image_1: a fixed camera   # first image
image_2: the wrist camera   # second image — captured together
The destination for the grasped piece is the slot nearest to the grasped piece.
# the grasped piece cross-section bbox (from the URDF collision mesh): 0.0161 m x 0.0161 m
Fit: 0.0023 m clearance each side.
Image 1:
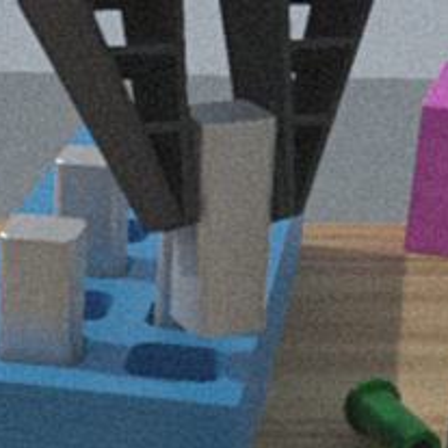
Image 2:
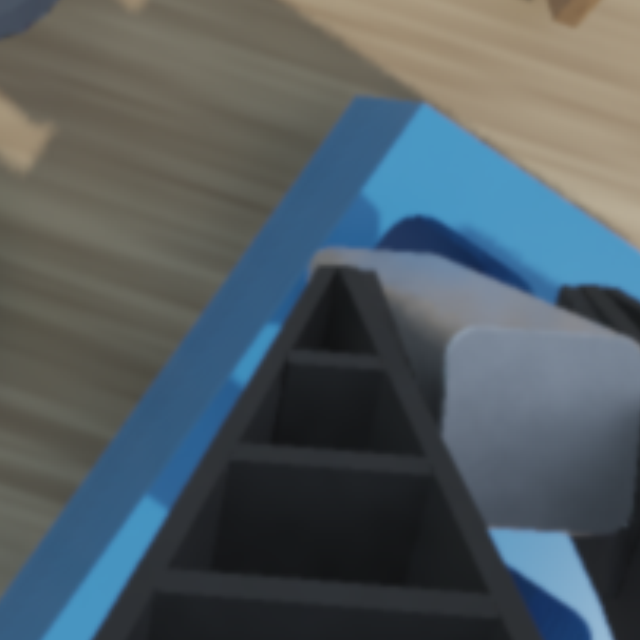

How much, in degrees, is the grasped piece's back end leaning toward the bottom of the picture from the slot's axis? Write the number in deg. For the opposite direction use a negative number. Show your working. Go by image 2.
Tip at [375, 321]
30 mm back along its center line: [475, 388]
If it were straight, that would be at [461, 389]
The difference has a component of 0.9 px toward the top of the picture
At about 11.06 px/mm, that's 0.9 / 11.06 = 0.1 mm
Its back end leans asin(0.1 / 30) = 0° that way
Answer: 0
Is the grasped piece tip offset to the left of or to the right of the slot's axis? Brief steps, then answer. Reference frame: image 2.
Tip at [375, 321], slot at [429, 319]
Gap along the axis ≈ 8.3 mm
Pushed straight in, it lands at [357, 307]
Its miss has a component of 72.5 px left
Scale that way ≈ 8.51 px/mm
Offset = 72.5 / 8.51 = 8.5 mm
Answer: Left
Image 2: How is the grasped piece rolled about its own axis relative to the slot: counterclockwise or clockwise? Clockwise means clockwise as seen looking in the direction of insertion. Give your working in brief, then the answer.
Across its tip, its midline runs from [369, 392] to [381, 250]
Matched to the slot, that would run from [334, 380] to [416, 262]
So it's rolled about 30° counterclockwise
Answer: Counterclockwise
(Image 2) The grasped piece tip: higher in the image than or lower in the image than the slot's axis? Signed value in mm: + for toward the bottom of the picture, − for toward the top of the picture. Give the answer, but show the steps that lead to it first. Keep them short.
Tip at [375, 321], slot at [429, 319]
Gap along the axis ≈ 8.3 mm
Pushed straight in, it lands at [357, 307]
Its miss has a component of 11.5 px toward the top of the picture
Scale that way ≈ 8.36 px/mm
Offset = 11.5 / 8.36 = 1.4 mm
Answer: -1.4
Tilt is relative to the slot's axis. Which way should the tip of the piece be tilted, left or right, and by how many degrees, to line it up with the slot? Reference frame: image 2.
Right, 2 degrees
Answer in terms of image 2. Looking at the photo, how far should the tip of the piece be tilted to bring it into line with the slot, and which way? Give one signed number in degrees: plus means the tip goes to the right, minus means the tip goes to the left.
2°
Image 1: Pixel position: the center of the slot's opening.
[175, 361]
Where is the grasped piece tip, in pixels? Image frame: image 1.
[217, 322]
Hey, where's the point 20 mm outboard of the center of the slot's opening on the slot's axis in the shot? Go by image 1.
[181, 270]
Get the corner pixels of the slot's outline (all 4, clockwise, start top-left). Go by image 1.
[135, 339], [229, 349], [218, 384], [119, 374]
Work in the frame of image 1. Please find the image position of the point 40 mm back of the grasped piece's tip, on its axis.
[225, 131]
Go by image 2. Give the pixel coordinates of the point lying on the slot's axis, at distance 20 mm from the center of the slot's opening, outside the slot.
[487, 357]
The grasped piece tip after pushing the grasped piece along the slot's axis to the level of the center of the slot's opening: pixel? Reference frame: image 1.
[214, 359]
